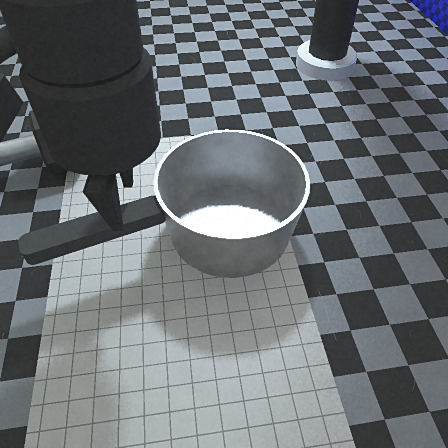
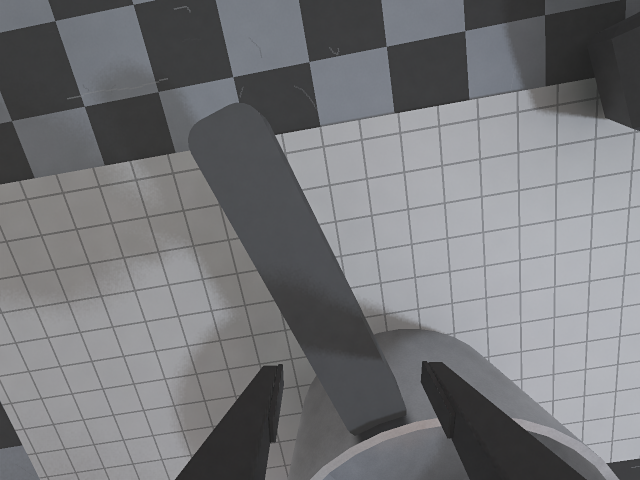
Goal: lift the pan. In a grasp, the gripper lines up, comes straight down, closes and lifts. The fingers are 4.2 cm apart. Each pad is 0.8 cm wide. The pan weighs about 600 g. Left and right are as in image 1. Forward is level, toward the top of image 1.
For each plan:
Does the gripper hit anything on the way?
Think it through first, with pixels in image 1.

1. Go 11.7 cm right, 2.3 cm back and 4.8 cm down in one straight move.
Path of the gripper's tip: [123, 206] to [262, 263]
Height above the table: 7.3 cm to 2.4 cm
After 1.9 cm, a finger hits the pan at [153, 195].
Answer: Yes.
